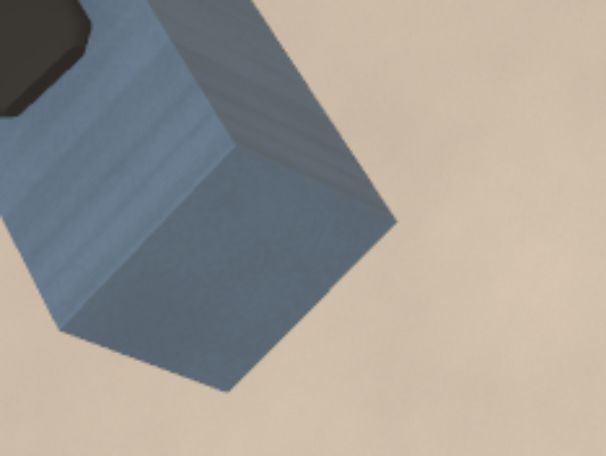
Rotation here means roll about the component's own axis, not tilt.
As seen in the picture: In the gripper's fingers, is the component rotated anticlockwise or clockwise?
anticlockwise
